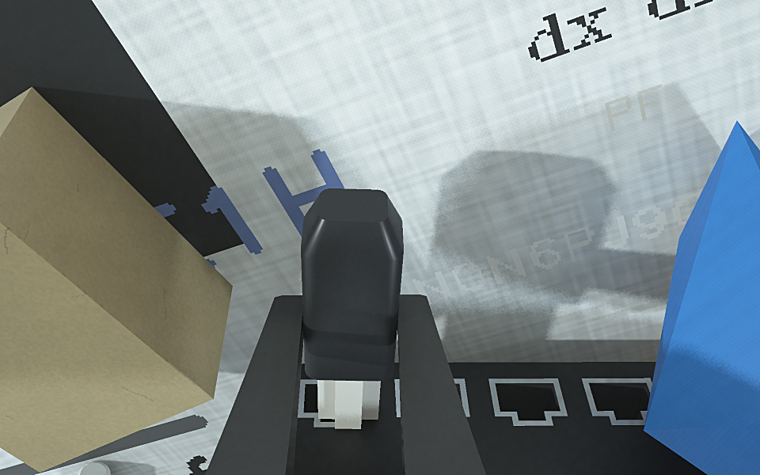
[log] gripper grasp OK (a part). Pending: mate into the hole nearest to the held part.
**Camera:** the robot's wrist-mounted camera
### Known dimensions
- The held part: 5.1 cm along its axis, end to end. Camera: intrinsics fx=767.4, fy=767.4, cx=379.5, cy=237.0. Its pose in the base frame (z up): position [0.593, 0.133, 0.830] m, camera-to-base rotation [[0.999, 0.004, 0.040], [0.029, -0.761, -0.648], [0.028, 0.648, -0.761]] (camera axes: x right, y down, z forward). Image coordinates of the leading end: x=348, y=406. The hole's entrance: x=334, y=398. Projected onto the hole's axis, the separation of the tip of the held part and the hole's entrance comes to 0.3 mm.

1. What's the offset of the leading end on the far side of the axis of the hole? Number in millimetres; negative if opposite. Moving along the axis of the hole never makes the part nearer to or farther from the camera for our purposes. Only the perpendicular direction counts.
-2

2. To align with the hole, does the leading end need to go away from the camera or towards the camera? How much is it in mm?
2 mm away

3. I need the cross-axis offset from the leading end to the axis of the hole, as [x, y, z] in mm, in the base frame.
[-2.8, 0.0, -2.1]

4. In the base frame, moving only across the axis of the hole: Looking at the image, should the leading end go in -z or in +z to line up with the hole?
-z
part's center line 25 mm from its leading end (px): x=350, y=319

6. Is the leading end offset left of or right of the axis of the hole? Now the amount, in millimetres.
3 mm right

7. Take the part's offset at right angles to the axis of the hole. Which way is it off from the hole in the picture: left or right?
Right

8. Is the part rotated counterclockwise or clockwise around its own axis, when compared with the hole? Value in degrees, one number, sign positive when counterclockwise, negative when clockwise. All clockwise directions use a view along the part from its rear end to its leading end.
-1
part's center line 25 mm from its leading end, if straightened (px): x=348, y=318
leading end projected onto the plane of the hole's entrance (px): x=348, y=406
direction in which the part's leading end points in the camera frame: [-0.04, 0.76, 0.65]
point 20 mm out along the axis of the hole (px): x=333, y=329

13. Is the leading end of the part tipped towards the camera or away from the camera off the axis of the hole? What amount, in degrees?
1° away
